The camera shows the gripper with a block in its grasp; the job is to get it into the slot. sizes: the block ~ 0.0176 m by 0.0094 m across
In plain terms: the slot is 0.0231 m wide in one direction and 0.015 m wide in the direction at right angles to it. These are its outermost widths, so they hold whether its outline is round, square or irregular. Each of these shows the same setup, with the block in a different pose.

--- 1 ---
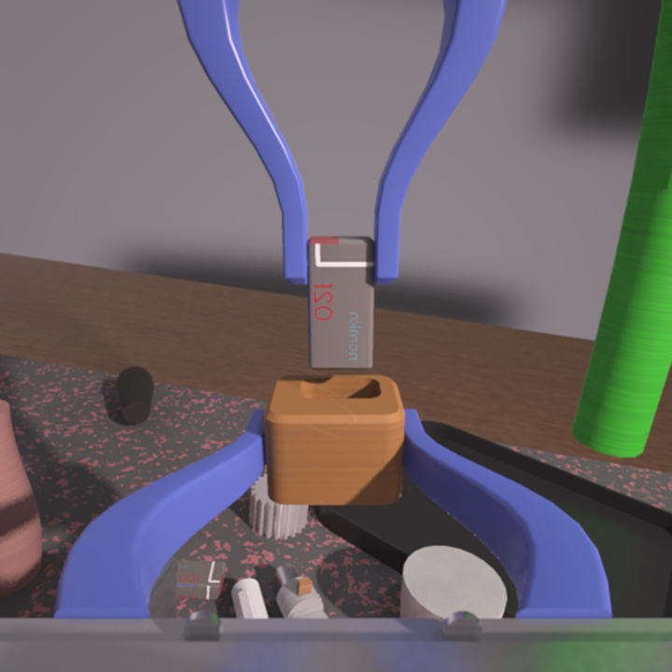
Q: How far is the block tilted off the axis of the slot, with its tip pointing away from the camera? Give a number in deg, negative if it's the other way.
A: 0.0

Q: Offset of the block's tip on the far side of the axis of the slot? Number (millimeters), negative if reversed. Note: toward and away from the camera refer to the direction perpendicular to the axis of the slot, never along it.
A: 0.0

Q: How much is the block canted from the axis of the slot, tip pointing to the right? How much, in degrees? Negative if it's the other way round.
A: 0.0
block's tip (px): (340, 364)
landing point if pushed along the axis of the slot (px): (340, 387)
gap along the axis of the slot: 7.0 mm

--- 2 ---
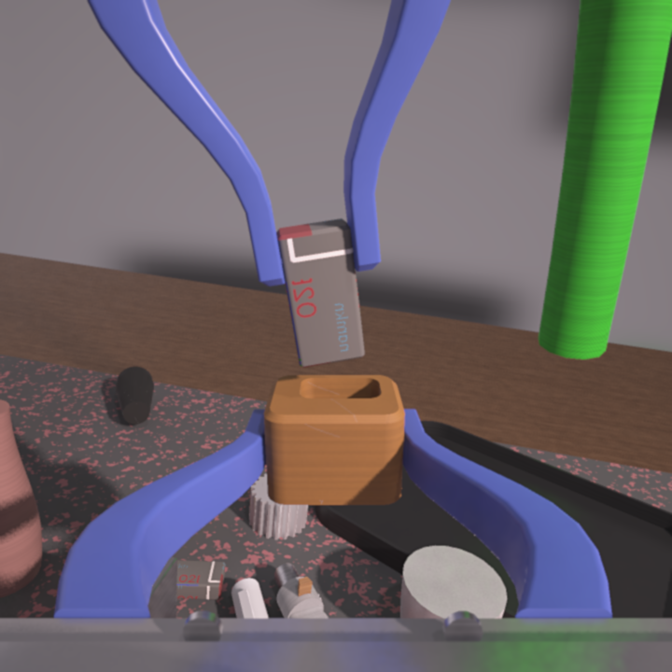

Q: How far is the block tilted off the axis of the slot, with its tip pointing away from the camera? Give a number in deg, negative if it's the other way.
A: +8.1

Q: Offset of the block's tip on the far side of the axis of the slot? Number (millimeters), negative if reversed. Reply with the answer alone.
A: -5.7

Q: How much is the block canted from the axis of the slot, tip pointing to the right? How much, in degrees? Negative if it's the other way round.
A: +7.0
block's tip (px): (330, 356)
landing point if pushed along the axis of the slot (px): (330, 395)
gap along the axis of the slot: 11.6 mm

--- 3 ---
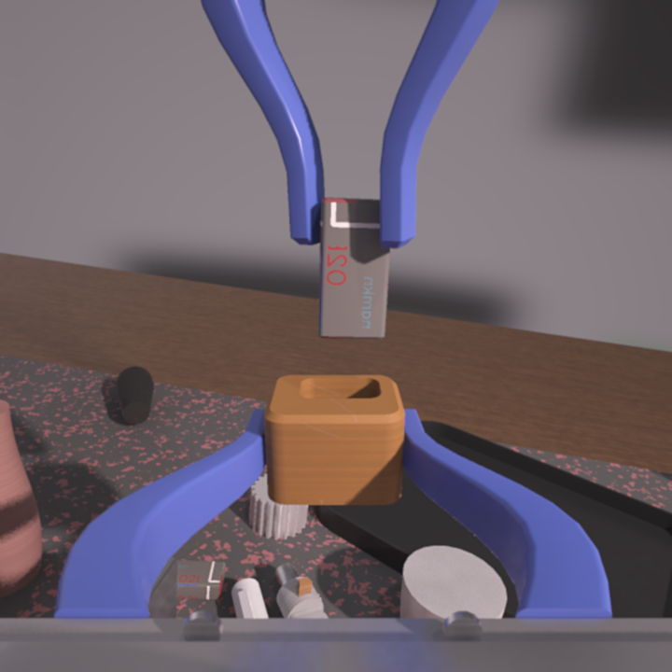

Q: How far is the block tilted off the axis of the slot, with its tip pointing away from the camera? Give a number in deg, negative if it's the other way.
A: -0.8

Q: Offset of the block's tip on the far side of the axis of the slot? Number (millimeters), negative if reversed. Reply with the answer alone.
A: -3.8

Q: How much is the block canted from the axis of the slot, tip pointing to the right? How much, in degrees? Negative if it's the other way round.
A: -2.0
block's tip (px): (350, 334)
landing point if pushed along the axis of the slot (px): (349, 393)
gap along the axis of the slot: 17.1 mm
